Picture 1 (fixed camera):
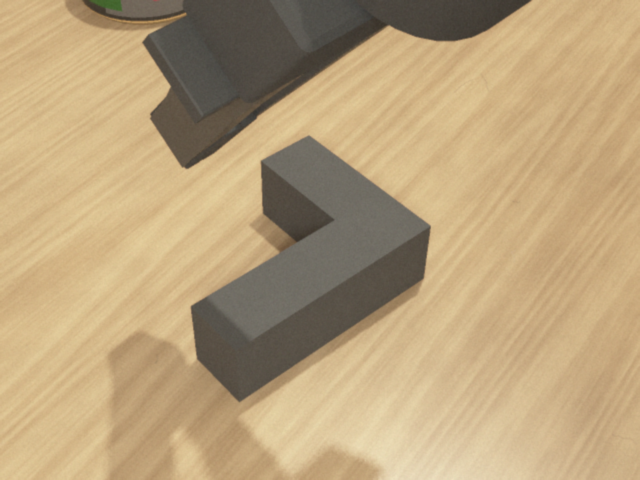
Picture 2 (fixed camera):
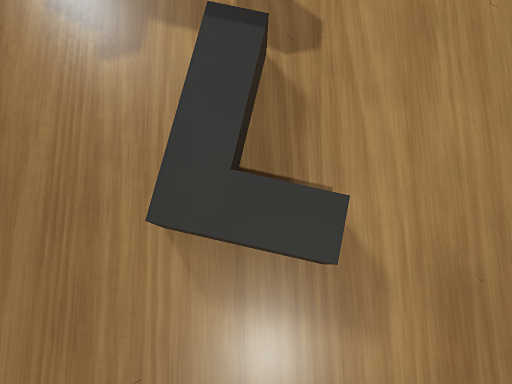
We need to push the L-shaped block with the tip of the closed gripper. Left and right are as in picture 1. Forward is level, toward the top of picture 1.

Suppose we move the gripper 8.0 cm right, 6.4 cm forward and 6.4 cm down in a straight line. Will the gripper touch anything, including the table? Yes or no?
Yes
